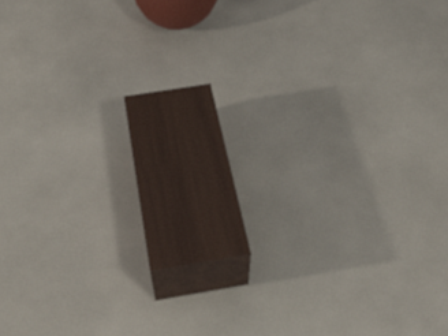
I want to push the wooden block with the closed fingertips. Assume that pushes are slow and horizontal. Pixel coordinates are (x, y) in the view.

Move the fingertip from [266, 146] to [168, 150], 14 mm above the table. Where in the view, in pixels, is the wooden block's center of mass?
[184, 187]

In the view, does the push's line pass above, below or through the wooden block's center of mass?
Above it

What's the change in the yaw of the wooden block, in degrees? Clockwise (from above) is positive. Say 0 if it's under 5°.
-32
